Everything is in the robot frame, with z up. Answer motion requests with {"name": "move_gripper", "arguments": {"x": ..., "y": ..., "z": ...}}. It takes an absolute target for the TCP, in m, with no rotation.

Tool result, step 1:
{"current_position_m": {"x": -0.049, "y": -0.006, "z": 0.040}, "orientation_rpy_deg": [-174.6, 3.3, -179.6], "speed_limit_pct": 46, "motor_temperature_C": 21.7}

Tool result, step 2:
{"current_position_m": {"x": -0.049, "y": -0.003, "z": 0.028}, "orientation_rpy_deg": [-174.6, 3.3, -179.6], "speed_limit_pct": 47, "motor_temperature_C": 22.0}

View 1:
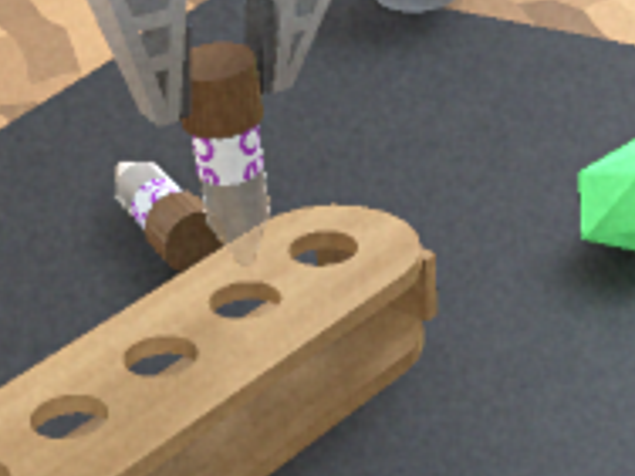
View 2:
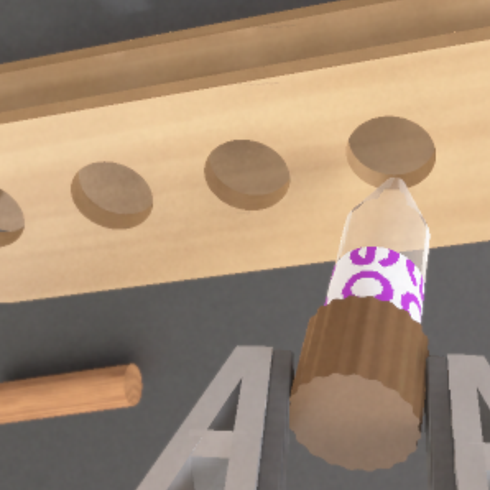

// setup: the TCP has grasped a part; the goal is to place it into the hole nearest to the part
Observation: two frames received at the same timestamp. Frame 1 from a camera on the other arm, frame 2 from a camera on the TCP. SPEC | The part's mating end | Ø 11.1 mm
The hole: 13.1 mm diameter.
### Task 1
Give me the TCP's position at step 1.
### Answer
{"x": -0.049, "y": -0.006, "z": 0.040}
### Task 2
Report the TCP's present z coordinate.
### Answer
0.028
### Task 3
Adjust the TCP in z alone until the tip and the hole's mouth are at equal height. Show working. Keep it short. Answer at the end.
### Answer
Now at {"x": -0.049, "y": -0.003, "z": 0.028}
Move by {"x": 0.000, "y": 0.000, "z": -0.007}
x: -0.049 + 0.000 = -0.049
y: -0.003 + 0.000 = -0.003
z: 0.028 - 0.007 = 0.021
Answer: {"name": "move_gripper", "arguments": {"x": -0.049, "y": -0.003, "z": 0.021}}
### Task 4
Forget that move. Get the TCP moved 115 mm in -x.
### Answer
{"name": "move_gripper", "arguments": {"x": -0.164, "y": -0.003, "z": 0.028}}
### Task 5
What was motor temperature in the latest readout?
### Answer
22.0 C
